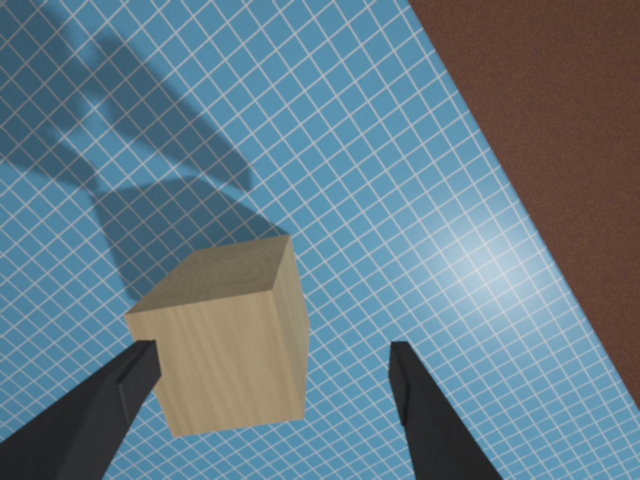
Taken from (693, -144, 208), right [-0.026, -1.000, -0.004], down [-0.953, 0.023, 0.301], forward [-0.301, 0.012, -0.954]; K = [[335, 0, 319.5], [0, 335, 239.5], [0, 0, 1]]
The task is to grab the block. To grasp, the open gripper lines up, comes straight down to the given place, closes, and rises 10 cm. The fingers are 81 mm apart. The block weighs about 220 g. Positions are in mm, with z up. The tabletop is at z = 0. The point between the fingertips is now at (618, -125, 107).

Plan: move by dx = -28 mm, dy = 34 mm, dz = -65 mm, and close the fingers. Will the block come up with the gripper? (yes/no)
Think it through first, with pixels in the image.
Open fingertips: (161, 327) and (305, 328)
Their height above the table: 42 mm
Way in: clear.
The fingers overlap it by 40 mm from their tips.
Width at the pads: 67 mm
Once gripped, the pads press on it about 10° from head-on.
Weight: about 220 g
Center of mass: (239, 320), 5 mm horizontally from the middle of where it's gripped
The pads can hold that.
Answer: yes
